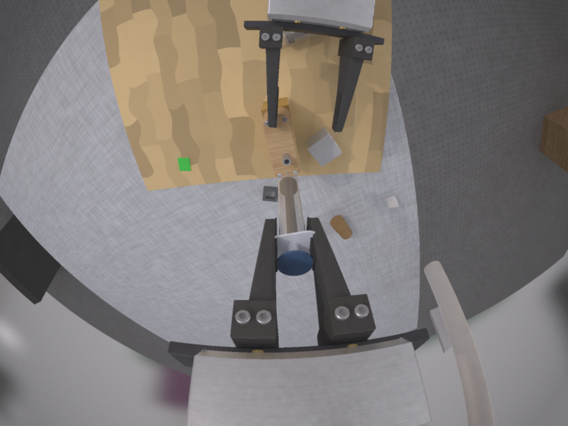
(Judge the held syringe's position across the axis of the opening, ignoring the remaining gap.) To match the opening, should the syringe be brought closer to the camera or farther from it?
Closer
